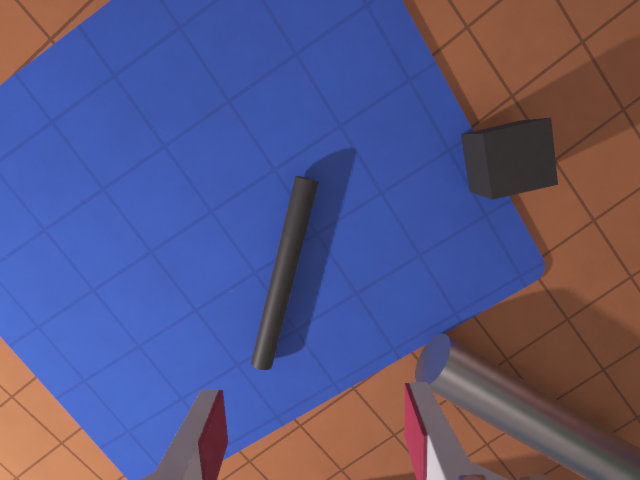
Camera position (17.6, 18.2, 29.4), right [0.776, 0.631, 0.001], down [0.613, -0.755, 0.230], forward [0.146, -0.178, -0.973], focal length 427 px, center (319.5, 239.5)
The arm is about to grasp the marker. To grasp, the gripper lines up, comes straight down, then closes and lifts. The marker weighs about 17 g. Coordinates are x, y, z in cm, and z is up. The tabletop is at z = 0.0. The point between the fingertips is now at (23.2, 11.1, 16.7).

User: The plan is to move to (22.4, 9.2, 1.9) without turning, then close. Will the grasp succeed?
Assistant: No.
